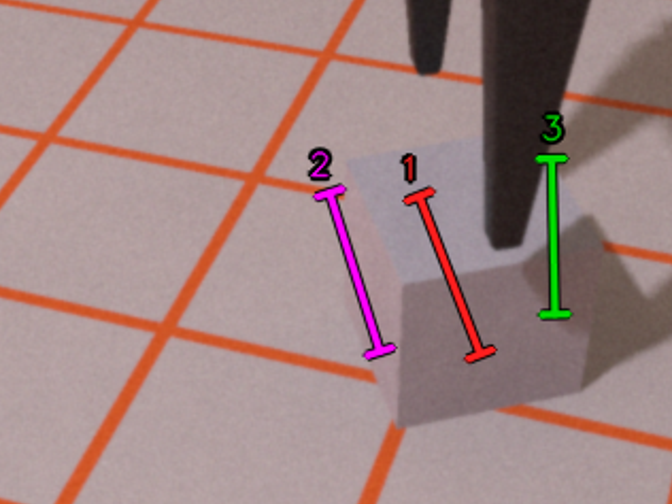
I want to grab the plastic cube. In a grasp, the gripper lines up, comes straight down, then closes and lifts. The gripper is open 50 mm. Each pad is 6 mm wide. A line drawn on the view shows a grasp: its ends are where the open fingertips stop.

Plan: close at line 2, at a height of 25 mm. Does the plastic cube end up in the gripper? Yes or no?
No
